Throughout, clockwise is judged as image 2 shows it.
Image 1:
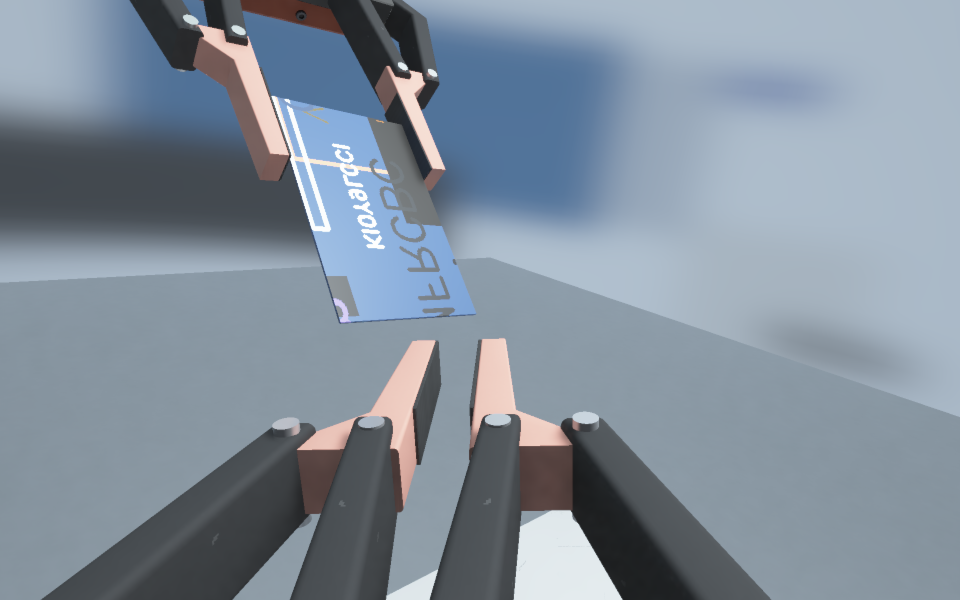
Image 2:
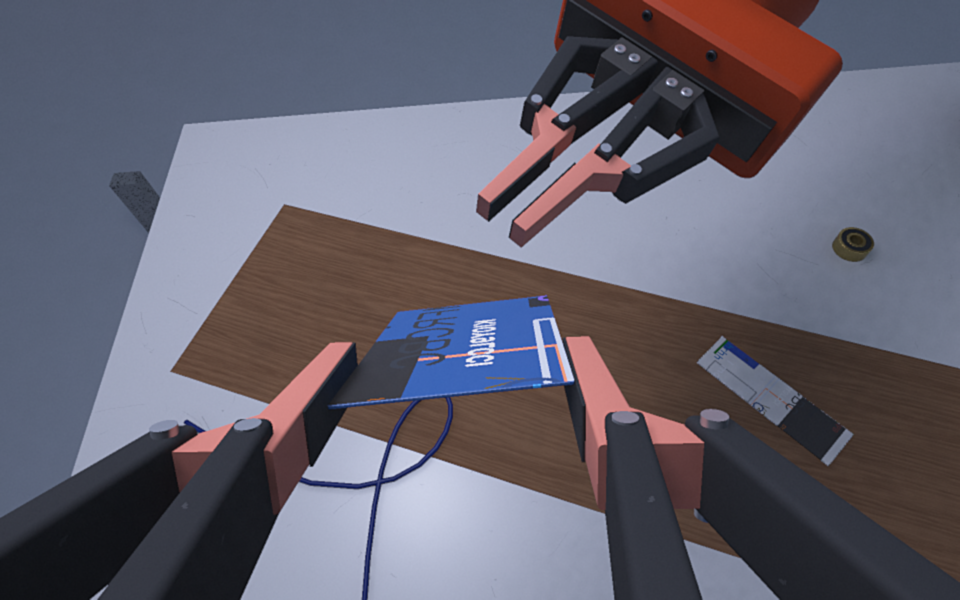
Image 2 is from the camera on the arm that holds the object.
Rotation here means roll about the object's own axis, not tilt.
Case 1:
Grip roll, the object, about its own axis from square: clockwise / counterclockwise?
counterclockwise
